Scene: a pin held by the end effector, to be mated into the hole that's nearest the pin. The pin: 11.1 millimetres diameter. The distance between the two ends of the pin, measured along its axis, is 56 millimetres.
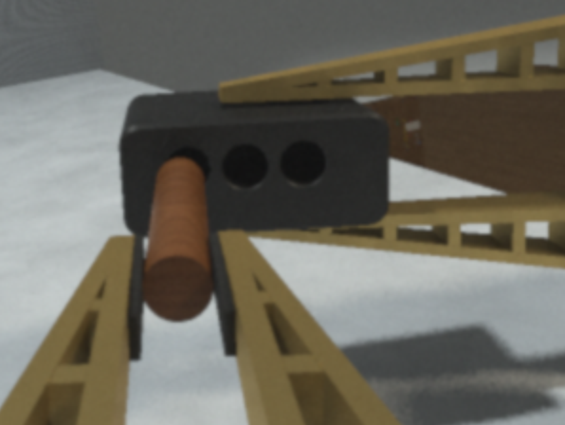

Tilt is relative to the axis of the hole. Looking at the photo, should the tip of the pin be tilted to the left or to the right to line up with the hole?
To the left.
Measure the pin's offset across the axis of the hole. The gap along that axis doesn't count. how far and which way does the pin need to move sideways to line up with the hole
2.0 mm right
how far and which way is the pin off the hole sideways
2.0 mm left
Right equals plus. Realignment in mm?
2.0 mm
